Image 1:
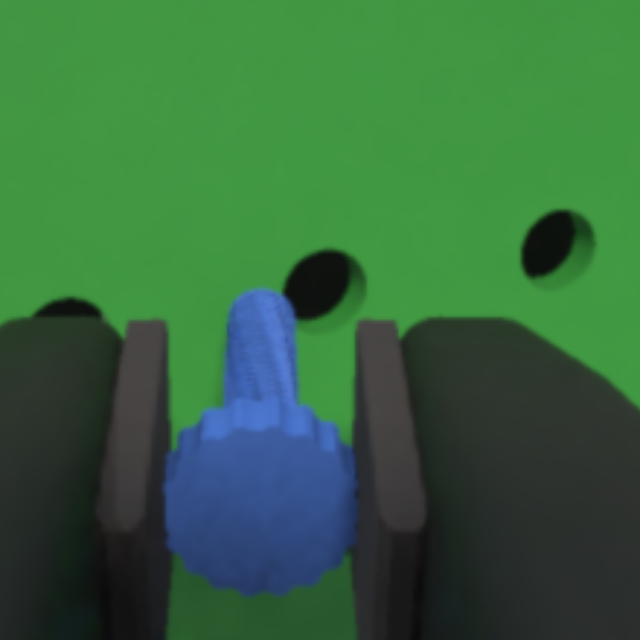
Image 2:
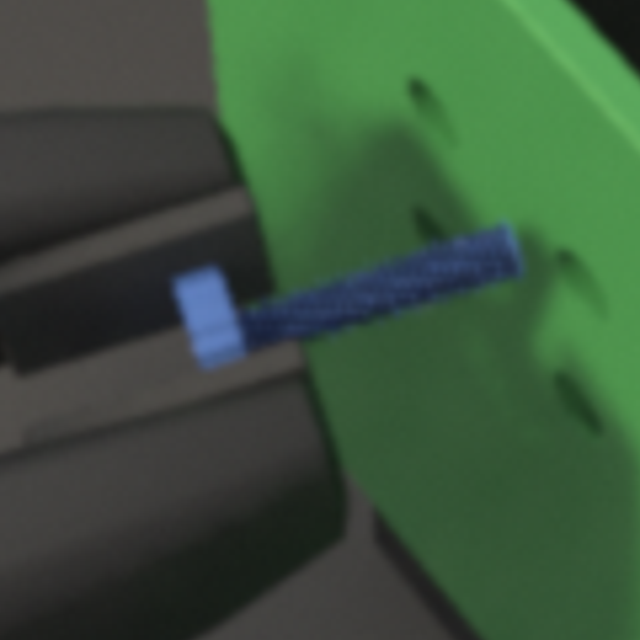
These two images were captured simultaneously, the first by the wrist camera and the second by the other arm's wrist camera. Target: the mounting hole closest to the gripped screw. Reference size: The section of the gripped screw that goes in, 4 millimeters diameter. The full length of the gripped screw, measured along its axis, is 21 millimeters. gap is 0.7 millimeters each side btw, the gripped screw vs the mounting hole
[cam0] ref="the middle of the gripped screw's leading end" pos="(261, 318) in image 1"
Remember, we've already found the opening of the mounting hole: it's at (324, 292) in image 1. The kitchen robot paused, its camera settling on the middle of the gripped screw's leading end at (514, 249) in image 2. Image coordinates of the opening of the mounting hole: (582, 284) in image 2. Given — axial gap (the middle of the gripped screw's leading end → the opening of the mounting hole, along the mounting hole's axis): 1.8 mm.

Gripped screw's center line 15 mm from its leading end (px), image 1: (261, 448)
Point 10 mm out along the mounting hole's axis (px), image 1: (388, 347)
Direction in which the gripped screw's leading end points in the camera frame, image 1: [0.00, -0.53, 0.85]
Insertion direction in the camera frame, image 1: [-0.31, -0.41, 0.85]
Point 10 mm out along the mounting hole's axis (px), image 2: (453, 367)
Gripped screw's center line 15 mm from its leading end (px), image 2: (289, 321)
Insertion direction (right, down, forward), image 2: [0.82, -0.51, 0.26]
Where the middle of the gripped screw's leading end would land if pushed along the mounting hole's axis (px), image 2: (537, 234)
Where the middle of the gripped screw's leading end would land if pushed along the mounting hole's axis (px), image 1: (251, 308)

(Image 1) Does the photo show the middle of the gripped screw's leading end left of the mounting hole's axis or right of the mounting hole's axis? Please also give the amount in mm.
4.6 mm left

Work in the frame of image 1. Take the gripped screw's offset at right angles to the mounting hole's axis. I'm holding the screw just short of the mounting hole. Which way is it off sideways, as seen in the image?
Left.

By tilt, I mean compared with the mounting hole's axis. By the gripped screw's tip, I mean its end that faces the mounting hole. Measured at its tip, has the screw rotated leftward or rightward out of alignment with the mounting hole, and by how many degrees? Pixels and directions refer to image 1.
Rightward, 18°

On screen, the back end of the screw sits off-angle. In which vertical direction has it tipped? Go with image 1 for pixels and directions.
Down

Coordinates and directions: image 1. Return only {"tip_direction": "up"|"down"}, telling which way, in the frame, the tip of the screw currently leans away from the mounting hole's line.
{"tip_direction": "up"}

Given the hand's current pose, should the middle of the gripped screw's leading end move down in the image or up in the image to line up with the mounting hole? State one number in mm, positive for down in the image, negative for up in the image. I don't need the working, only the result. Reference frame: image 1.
-0.5
